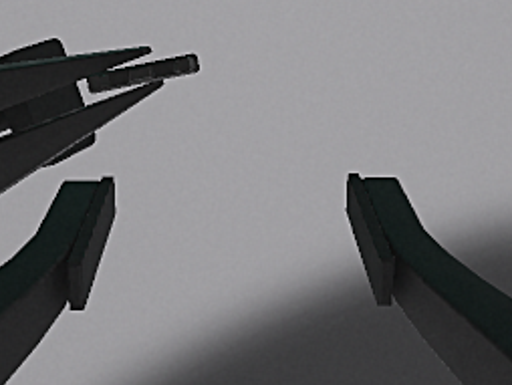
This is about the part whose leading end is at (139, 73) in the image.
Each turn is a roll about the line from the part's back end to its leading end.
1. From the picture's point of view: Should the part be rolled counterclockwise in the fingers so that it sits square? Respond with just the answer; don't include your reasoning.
Yes
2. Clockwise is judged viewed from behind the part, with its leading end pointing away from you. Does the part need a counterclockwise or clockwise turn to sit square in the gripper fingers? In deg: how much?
Clockwise, 10°
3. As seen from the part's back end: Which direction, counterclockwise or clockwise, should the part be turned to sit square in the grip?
Clockwise
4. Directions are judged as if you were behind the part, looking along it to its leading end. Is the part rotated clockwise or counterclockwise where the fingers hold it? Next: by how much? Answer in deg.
Counterclockwise, 10°
